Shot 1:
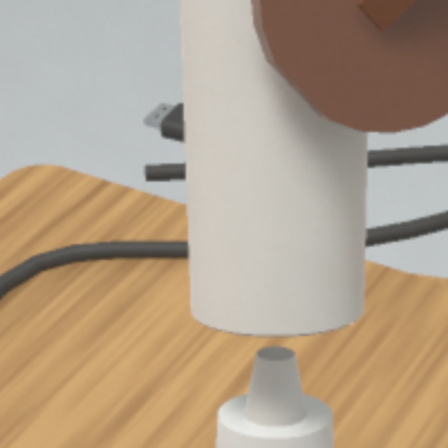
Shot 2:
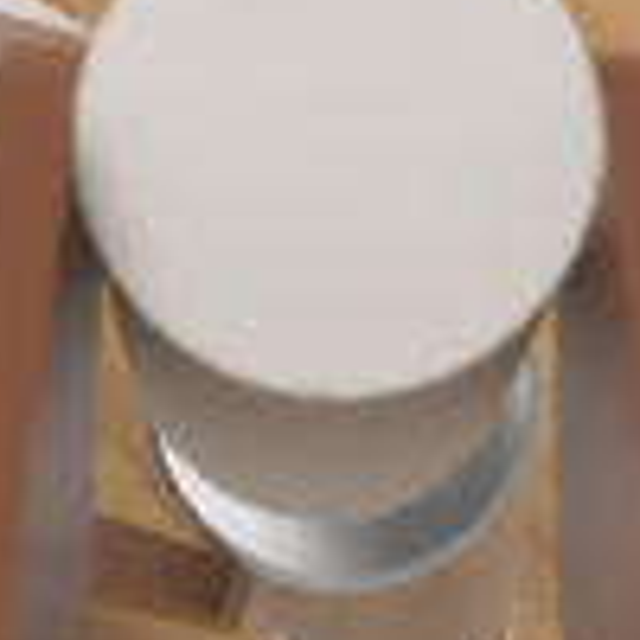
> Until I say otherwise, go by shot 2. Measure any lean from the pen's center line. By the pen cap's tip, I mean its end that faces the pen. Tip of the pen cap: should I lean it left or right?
Right.

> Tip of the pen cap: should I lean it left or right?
Right.

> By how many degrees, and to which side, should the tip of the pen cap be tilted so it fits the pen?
3° to the right
